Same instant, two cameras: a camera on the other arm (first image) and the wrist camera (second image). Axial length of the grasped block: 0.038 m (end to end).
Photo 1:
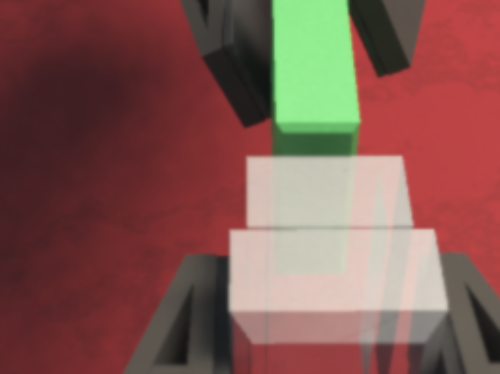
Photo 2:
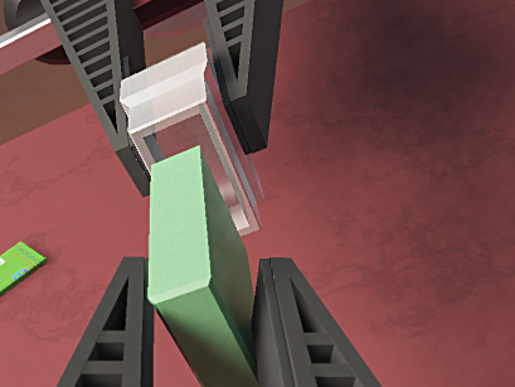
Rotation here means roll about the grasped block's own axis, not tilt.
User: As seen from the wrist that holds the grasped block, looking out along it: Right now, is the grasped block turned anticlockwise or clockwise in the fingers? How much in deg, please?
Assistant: Anticlockwise, 25°

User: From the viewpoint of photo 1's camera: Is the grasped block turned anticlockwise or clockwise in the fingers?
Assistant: Clockwise

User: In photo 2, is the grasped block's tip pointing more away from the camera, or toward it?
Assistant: Away
